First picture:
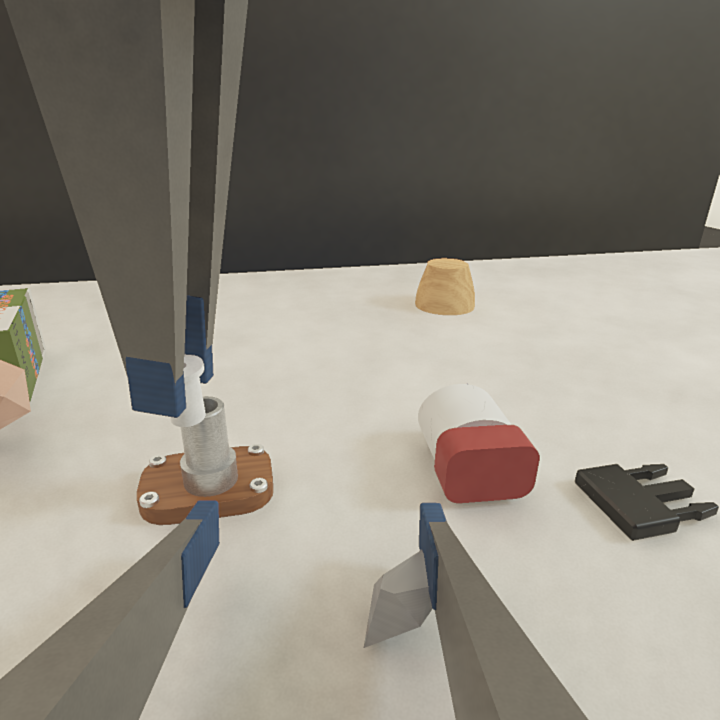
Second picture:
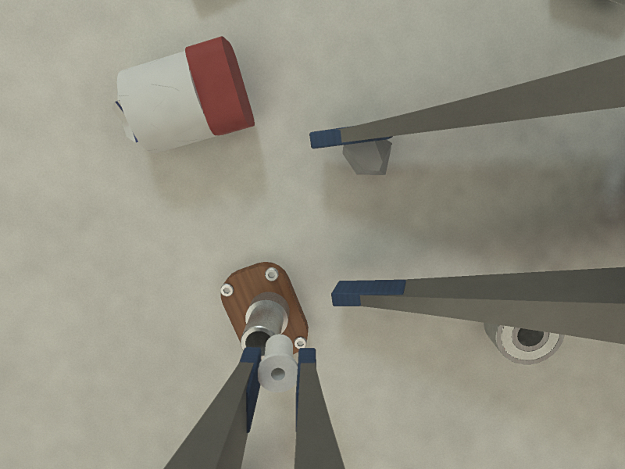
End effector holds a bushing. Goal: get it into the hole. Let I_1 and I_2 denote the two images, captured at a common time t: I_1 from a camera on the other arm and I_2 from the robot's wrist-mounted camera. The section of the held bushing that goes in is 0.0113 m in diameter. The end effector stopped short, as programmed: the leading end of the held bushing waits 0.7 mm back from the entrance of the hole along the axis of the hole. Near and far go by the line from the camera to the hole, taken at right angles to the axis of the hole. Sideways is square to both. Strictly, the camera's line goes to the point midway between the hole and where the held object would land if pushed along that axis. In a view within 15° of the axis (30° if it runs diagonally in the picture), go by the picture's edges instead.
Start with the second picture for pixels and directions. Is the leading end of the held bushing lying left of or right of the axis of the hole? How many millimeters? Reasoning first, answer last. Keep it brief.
Leading end at (279, 346), hole at (259, 343)
Gap along the axis ≈ 0.7 mm
Pushed straight in, it lands at (279, 345)
Its miss has a component of 20.2 px right
Scale that way ≈ 2.42 px/mm
Offset = 20.2 / 2.42 = 8.3 mm
Answer: 8.3 mm right

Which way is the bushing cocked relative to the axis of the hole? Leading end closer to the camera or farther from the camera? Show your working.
If it were straight, the bushing would be seen about 30° from end-on
It's seen about 29° from end-on
Its back end leans 30 - 29 = 1° closer to the camera, so its leading end points farther from the camera
Answer: farther

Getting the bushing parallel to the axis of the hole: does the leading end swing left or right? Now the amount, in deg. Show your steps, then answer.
Leading end at (279, 346)
10 mm back along its center line: (278, 359)
If it were straight, that would be at (276, 360)
The difference has a component of 2.2 px right
At about 2.58 px/mm, that's 2.2 / 2.58 = 0.9 mm
Its back end leans asin(0.9 / 10) = 5° that way, so its leading end points left
Answer: 5° right
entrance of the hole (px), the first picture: (201, 406)
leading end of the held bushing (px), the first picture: (188, 416)
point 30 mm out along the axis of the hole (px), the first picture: (190, 326)
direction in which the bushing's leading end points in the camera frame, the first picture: [-0.01, 0.87, 0.50]
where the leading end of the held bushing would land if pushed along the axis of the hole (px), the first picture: (188, 418)

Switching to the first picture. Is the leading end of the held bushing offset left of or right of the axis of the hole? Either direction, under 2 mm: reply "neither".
left

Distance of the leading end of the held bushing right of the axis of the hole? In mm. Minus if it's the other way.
-4.7
